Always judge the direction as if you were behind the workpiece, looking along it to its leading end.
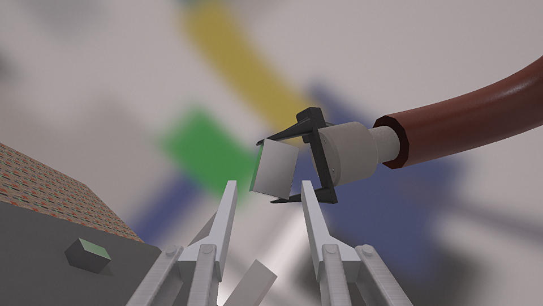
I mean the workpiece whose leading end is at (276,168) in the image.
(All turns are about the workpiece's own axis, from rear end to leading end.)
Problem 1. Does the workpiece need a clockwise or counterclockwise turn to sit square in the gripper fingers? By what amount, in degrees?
Clockwise, 27.9°

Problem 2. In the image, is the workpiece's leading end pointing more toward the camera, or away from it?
Toward
